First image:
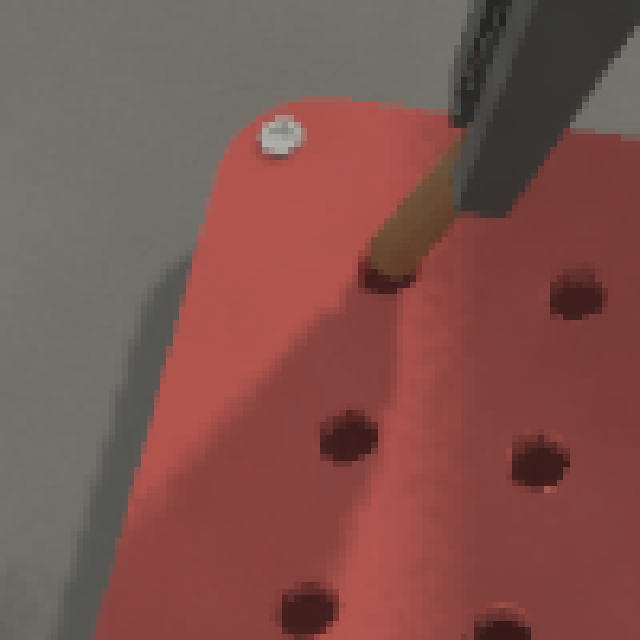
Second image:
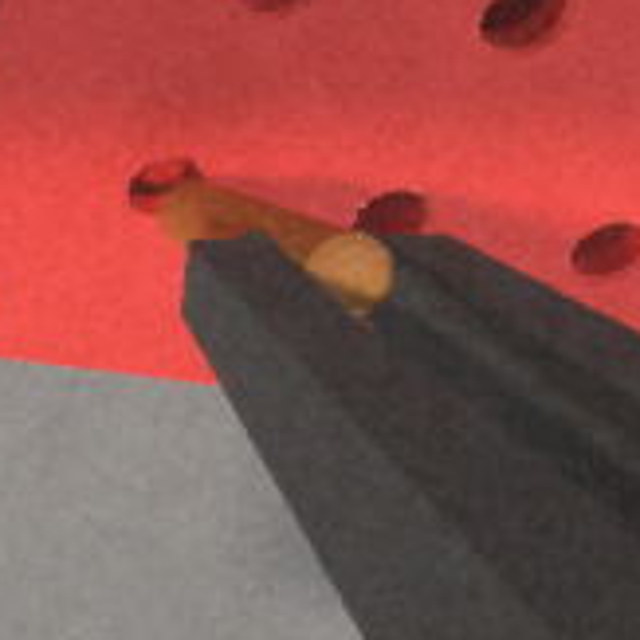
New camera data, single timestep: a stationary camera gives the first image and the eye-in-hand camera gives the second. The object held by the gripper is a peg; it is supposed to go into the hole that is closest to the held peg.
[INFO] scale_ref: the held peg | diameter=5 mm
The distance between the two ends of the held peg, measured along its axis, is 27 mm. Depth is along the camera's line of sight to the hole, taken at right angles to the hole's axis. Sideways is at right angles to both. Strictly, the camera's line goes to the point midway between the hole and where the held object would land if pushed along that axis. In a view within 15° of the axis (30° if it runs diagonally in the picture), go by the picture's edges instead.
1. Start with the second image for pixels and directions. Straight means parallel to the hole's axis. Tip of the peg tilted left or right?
Left
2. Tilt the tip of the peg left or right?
Right
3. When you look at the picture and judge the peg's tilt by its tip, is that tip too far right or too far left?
The tip is too far left.
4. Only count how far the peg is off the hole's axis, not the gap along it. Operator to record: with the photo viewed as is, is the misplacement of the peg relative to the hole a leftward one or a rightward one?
Rightward
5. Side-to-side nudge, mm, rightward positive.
-1 mm
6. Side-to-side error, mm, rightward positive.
1 mm
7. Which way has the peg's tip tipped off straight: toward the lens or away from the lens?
Away from the lens, by 27°.
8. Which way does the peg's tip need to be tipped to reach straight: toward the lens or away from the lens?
Toward the lens, by 27°.
